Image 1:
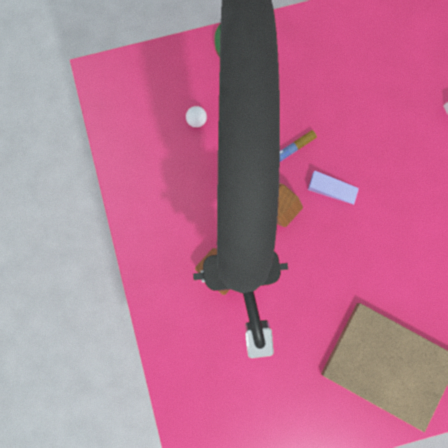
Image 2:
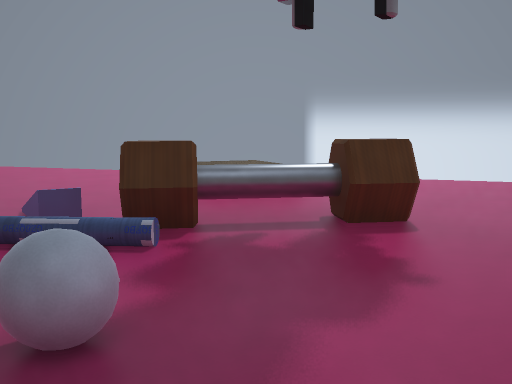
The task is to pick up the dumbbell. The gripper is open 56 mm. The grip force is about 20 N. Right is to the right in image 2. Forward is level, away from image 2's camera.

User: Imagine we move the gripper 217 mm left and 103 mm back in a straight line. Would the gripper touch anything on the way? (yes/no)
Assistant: no
